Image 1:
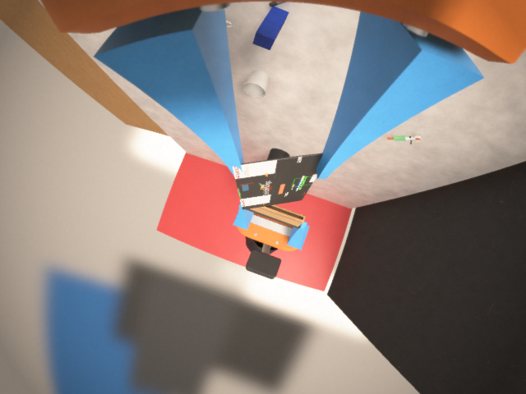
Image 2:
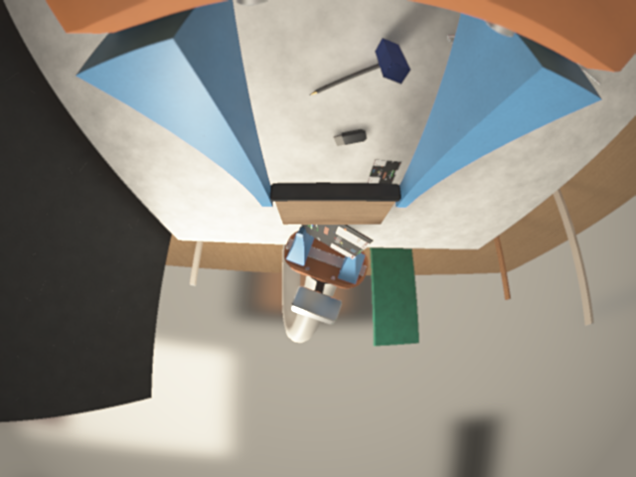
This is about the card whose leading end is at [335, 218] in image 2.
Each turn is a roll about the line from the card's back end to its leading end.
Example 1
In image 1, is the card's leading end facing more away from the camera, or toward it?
Away
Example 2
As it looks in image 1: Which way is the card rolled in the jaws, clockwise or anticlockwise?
Anticlockwise
